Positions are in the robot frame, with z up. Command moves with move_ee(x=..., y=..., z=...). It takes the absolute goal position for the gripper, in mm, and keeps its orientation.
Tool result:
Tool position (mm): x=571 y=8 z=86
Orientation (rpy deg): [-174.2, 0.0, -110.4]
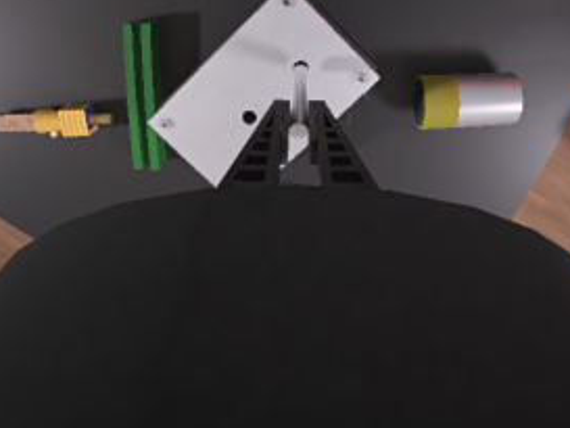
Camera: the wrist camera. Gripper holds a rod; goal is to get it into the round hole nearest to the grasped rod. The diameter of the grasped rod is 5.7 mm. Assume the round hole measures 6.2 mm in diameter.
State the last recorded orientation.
[-174.2, 0.0, -110.4]
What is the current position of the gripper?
x=571 y=8 z=86
